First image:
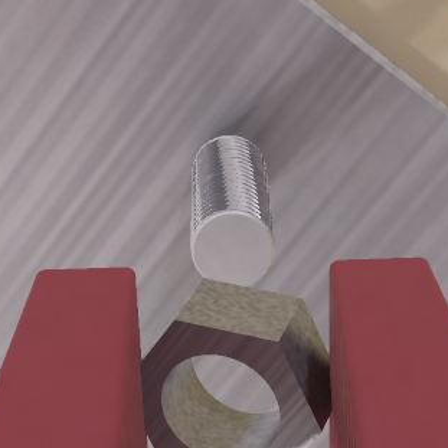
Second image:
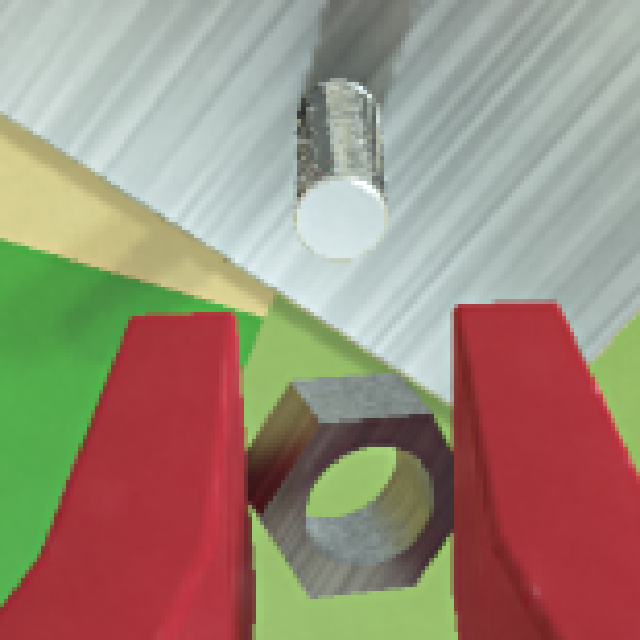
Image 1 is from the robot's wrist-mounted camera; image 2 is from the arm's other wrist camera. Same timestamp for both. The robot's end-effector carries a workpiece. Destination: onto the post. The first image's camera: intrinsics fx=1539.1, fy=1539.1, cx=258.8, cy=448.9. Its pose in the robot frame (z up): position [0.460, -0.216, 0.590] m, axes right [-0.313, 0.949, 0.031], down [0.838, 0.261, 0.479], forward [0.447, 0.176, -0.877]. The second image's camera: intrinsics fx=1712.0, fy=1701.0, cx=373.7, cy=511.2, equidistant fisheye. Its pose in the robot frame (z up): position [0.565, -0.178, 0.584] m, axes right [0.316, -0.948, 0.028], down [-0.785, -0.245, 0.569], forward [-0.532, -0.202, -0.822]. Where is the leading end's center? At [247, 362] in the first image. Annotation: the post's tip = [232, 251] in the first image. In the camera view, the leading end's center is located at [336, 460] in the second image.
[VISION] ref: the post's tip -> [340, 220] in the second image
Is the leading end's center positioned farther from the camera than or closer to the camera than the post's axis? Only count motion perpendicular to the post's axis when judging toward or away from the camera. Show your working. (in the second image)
The second image: leading end at [336, 460], post at [340, 220]
The first image: leading end at [247, 362], post at [232, 251]
Let g be the gap along the axis, d the offset away from the second image's camera, and s the offset to the right in the second image
s ≈ -0.7 mm
In the second image it looks 16.3 mm out along the axis: 0.42 g + 0.91 d + 0.01 s = 16.3
In the first image it looks 8.2 mm out along the axis: 0.36 g - 0.93 d - 0.02 s = 8.2
Solving: g = 31.5 mm, d = 3.4 mm
Final answer: farther
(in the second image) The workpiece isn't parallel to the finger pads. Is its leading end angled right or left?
left
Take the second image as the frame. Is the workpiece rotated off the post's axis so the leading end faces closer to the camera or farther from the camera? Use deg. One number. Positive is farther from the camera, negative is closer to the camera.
5
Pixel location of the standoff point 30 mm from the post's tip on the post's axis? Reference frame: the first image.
[238, 396]
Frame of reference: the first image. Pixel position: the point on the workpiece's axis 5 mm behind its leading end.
[227, 396]
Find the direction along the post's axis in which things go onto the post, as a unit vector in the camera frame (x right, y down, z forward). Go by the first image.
[-0.03, -0.48, 0.88]
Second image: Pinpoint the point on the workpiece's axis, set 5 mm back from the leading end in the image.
[360, 494]
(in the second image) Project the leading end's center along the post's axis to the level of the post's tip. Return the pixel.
[332, 257]
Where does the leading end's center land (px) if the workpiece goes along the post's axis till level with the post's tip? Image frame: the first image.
[239, 215]
